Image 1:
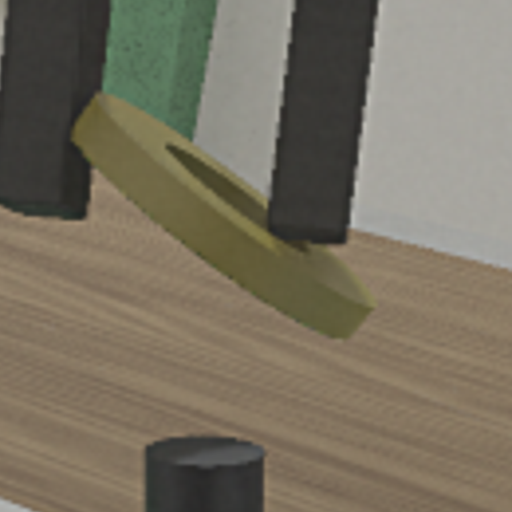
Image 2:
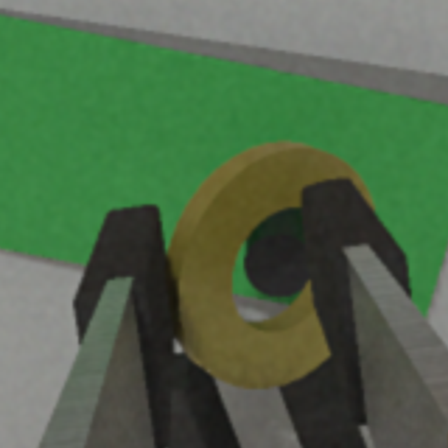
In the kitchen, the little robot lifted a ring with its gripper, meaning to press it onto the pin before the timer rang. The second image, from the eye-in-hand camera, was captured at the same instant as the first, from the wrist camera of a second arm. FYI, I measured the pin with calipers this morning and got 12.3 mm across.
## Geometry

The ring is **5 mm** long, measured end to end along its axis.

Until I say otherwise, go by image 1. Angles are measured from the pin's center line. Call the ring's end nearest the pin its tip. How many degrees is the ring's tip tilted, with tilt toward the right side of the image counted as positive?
-36°
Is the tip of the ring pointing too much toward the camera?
No
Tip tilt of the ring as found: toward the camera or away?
As found, the tip is tilted 2° away from the camera.
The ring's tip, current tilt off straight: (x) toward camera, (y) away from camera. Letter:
y
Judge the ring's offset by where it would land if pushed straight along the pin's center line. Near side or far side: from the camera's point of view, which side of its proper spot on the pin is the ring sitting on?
Far side
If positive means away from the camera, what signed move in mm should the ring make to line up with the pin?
-12.2 mm
